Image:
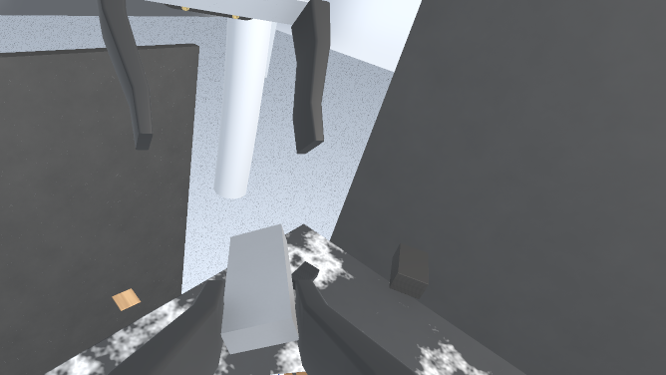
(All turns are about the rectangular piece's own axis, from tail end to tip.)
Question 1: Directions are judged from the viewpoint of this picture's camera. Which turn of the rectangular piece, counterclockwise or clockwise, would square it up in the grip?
clockwise
